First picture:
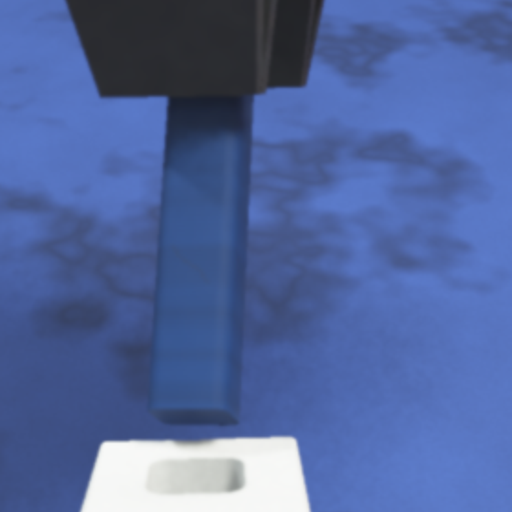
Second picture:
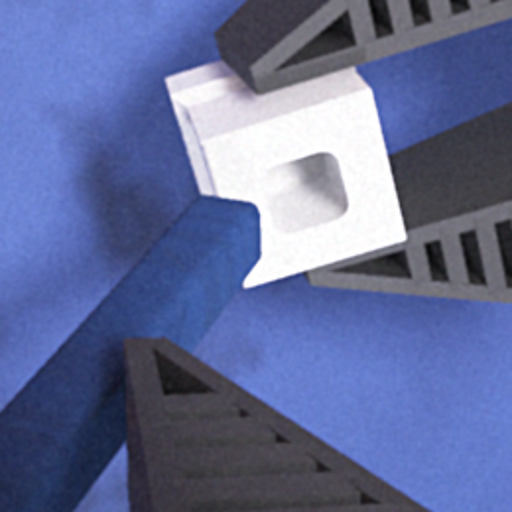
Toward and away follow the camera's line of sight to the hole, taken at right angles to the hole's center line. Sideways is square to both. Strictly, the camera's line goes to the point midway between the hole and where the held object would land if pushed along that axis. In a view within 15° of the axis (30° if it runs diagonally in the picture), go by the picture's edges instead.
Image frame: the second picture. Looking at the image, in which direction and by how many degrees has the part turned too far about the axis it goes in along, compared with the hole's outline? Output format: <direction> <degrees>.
clockwise 13
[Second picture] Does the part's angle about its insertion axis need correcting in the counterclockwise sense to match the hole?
Yes.
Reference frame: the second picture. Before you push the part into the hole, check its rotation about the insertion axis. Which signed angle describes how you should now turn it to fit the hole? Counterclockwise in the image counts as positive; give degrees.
+13°
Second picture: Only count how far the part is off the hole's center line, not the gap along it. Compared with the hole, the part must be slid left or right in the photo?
Right
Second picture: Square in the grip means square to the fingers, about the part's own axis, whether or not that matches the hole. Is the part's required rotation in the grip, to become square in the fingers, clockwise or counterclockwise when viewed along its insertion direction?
Clockwise
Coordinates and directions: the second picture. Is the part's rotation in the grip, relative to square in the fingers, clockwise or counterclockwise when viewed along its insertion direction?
Counterclockwise
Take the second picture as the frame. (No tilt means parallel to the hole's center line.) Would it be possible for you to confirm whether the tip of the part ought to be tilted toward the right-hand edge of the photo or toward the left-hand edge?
It ought to be tilted toward the left-hand edge.
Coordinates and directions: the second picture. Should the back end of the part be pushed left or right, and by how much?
Right, 30°
